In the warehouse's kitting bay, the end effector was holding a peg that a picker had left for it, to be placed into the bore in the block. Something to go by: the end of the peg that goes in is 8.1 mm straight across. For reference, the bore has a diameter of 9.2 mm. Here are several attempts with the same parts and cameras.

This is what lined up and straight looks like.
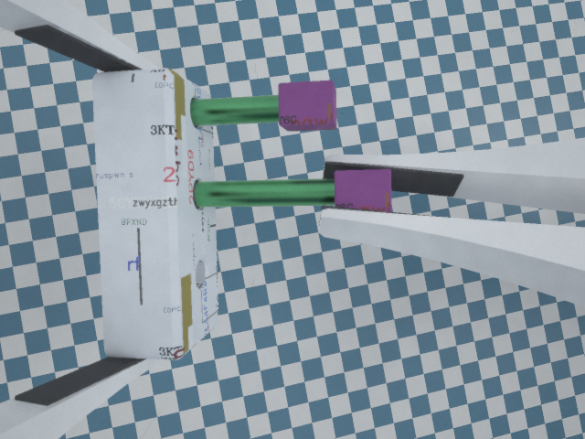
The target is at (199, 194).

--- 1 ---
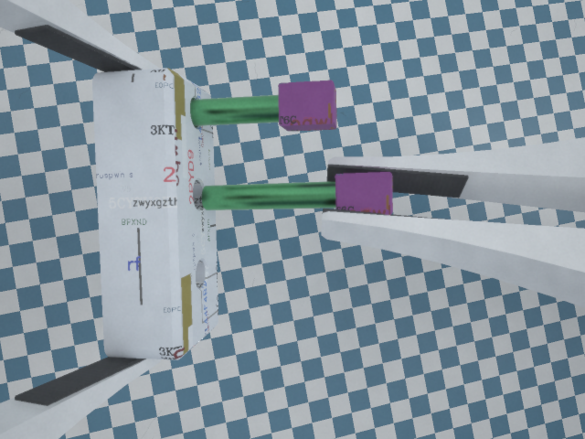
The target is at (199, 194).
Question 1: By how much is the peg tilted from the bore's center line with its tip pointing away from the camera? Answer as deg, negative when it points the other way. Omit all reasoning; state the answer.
4
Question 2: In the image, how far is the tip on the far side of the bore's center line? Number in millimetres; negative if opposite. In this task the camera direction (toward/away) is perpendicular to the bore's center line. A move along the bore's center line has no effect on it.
4
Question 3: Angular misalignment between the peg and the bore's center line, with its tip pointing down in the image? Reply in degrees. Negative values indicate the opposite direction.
1
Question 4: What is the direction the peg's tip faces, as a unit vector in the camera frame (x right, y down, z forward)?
[-0.97, 0.02, 0.23]
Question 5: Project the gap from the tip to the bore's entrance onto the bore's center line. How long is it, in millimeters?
1 mm

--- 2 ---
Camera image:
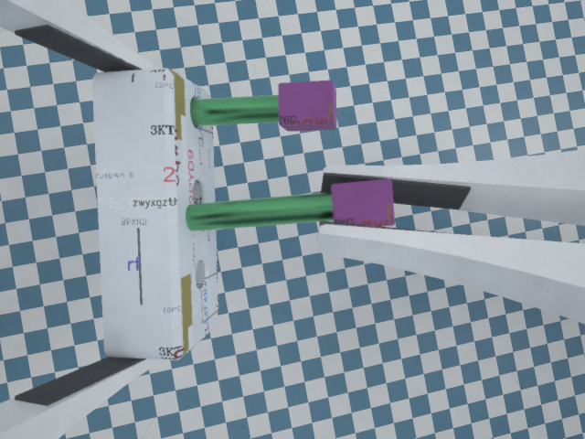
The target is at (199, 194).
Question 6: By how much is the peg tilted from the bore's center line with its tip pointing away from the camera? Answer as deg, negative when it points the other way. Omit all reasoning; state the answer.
1
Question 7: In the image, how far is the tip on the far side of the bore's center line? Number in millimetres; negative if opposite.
-7
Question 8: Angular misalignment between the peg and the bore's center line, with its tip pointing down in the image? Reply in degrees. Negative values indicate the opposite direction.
4
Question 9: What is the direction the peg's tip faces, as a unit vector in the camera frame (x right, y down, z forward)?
[-0.98, 0.08, 0.18]
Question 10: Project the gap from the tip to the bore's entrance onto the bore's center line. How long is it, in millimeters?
0 mm
